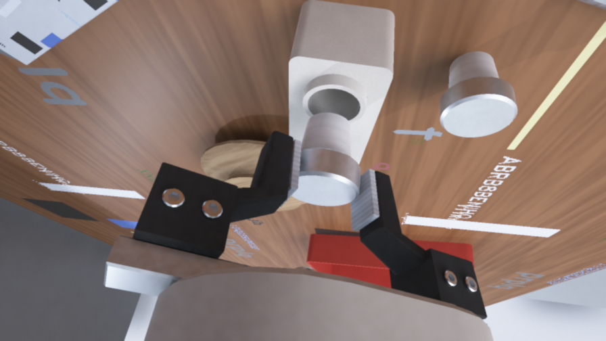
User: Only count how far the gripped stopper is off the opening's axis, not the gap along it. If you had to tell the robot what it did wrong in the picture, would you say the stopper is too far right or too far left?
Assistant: I'd say it's too far left.
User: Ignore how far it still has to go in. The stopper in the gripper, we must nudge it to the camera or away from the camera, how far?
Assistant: To the camera, 5.6 mm.
